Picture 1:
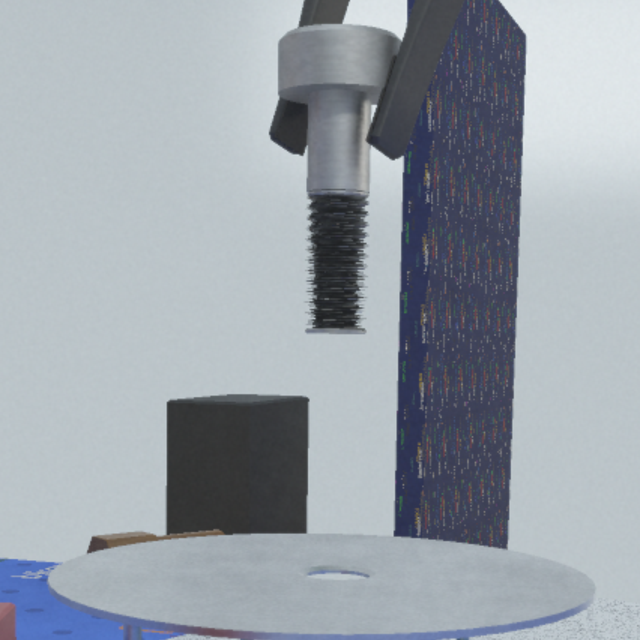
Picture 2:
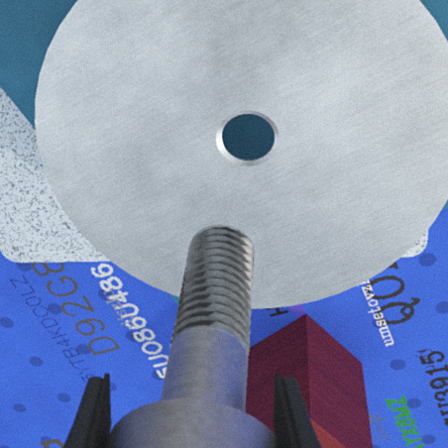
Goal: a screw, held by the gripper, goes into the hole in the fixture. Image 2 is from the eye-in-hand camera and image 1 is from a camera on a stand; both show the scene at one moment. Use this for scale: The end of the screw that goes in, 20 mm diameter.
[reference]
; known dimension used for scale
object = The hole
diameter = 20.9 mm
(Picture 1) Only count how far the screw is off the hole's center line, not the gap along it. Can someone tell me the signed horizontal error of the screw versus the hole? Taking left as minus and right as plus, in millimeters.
-2 mm
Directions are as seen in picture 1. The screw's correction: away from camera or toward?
Toward the camera.
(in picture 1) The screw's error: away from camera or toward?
Away from the camera.
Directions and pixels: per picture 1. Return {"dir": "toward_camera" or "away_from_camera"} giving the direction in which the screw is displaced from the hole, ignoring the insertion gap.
{"dir": "away_from_camera"}
